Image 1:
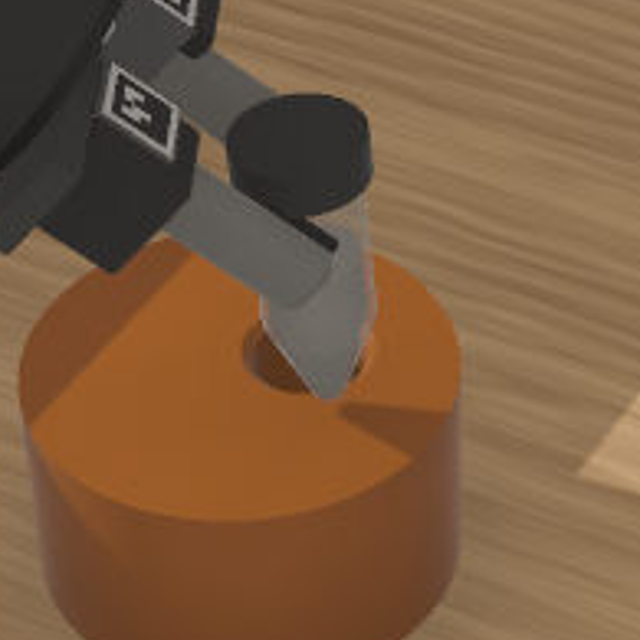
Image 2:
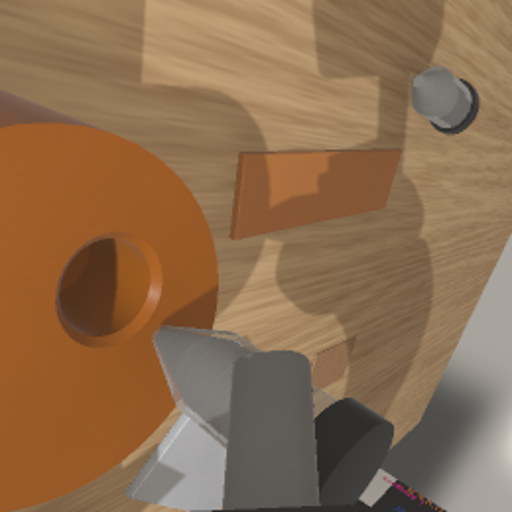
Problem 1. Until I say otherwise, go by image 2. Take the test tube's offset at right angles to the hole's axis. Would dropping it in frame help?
No
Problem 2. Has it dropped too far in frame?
Yes
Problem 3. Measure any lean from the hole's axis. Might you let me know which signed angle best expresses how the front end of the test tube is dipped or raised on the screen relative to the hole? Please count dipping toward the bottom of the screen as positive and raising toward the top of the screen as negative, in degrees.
-3°
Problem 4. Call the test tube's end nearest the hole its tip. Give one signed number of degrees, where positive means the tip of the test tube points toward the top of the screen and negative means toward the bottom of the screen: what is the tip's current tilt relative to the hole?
3
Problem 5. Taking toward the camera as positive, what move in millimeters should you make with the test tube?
17 mm
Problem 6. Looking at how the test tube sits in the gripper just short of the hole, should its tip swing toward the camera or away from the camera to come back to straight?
Its tip should swing 3° toward the camera.
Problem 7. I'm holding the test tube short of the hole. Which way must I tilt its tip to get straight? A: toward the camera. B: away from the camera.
A
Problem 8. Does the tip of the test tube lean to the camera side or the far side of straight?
It leans to the far side, by 3°.
